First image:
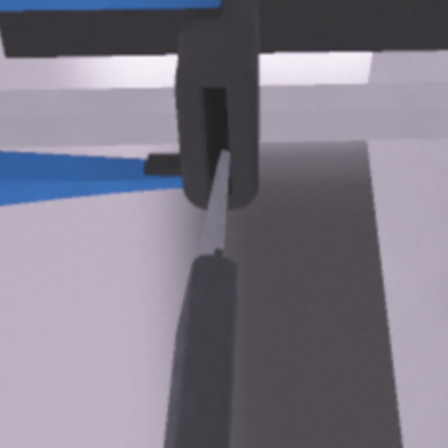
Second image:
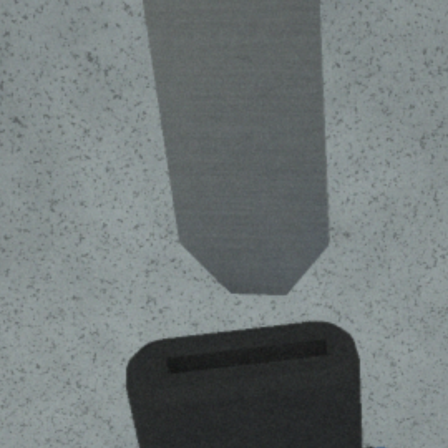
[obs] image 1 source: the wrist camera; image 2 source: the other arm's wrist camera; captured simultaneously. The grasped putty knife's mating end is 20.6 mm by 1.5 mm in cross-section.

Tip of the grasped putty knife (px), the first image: (216, 178)
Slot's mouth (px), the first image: (217, 144)
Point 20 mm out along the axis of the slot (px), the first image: (214, 191)
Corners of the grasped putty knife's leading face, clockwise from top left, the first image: (218, 160), (222, 160), (214, 195), (210, 194)
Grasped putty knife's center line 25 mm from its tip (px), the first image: (211, 242)
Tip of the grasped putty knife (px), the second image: (259, 293)
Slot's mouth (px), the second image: (247, 352)
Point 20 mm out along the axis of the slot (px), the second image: (232, 226)
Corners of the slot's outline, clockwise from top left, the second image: (166, 353), (325, 334), (330, 351), (166, 371)
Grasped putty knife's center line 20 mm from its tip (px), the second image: (245, 155)
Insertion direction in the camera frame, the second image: [0.06, 0.78, 0.62]
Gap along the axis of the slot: 9.6 mm
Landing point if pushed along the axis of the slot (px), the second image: (265, 350)
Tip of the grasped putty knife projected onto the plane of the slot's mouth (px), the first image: (218, 156)

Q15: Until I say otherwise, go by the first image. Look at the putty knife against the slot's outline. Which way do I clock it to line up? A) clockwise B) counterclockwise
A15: B

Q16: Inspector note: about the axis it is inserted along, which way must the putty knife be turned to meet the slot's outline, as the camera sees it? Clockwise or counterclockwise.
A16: counterclockwise

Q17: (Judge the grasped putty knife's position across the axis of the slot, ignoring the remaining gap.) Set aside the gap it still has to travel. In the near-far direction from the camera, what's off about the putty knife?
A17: It's too far from the camera.

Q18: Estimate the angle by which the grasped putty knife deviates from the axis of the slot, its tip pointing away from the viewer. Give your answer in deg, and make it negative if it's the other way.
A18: -1

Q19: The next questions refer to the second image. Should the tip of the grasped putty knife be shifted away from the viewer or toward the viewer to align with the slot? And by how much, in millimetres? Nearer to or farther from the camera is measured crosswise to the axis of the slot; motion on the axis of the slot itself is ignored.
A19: 0.0 mm

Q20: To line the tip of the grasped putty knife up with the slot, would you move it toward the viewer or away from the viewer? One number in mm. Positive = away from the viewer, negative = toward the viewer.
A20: 0.0

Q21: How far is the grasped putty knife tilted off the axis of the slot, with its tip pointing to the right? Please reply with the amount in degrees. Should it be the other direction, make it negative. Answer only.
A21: -1
